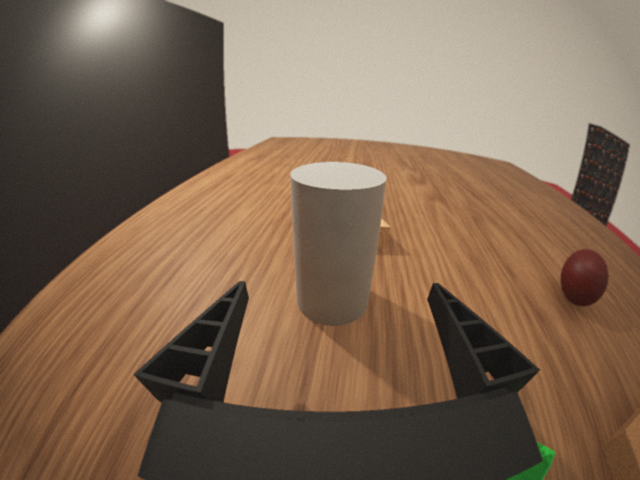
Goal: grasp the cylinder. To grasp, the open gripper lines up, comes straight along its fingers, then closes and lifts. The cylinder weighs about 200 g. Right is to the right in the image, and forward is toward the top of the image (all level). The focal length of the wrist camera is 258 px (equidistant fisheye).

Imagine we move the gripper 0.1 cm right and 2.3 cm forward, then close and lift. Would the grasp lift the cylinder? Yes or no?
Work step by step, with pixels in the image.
Open fingertips: [256, 263] and [418, 265]
Their height above the table: 4.9 cm
Way in: clear.
The fingers overlap it by 0.4 cm from their tips.
They meet a corner or a slope.
That's too steep for friction to hold.
Answer: No
